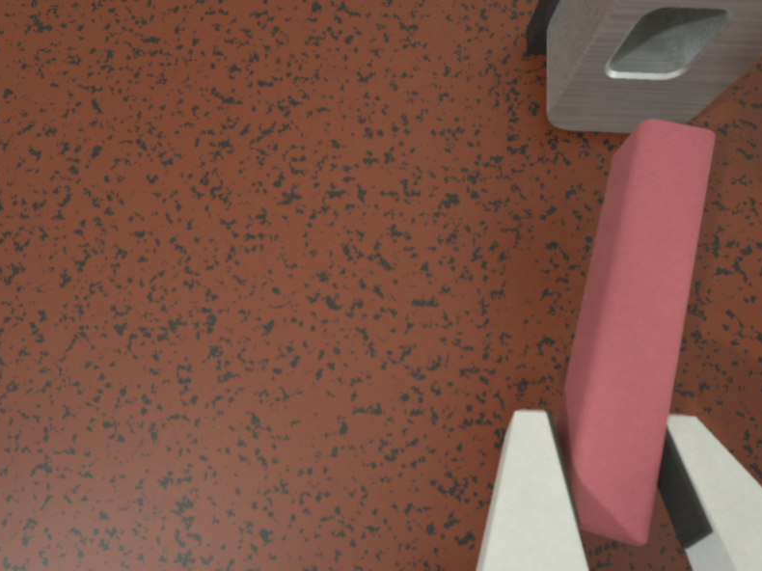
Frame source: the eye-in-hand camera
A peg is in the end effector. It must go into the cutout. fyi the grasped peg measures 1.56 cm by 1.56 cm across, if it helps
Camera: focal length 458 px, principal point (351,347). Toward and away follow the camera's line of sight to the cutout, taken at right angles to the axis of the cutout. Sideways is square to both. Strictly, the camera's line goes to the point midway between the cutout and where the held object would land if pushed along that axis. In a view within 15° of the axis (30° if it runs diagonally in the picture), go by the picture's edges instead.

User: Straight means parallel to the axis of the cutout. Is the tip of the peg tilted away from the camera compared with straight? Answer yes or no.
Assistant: yes
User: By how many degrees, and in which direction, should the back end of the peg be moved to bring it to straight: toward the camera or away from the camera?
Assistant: 9°, away from the camera
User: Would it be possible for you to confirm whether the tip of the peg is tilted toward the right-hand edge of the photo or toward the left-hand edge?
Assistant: It is tilted toward the right-hand edge.
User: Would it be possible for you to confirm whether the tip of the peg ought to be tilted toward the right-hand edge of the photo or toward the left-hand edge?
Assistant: It ought to be tilted toward the left-hand edge.
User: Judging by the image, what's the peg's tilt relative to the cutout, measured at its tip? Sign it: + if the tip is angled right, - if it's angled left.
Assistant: 9°
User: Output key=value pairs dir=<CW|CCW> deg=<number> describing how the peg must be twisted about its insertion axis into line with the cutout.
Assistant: dir=CW deg=3
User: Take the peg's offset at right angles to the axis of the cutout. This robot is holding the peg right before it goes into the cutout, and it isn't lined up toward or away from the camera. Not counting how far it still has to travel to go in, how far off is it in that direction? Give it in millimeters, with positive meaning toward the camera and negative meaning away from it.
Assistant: -6 mm
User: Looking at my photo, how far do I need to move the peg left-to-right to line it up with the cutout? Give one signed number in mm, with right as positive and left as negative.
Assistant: +1 mm
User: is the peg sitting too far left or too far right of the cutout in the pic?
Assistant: too far left
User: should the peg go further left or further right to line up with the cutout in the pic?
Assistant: further right
